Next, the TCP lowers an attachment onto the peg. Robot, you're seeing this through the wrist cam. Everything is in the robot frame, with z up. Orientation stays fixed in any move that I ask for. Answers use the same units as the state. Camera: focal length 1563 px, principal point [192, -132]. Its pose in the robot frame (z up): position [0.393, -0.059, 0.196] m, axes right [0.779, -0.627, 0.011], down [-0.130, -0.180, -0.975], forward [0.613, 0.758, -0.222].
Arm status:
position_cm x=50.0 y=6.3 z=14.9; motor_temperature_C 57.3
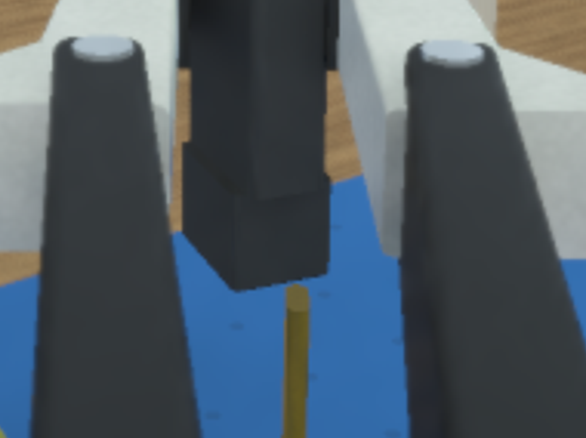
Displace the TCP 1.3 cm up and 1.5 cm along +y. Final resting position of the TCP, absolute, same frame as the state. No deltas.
x=50.0 y=7.8 z=16.2
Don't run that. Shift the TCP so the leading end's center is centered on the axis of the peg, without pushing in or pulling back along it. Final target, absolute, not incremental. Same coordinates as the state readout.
x=51.0 y=6.6 z=14.9
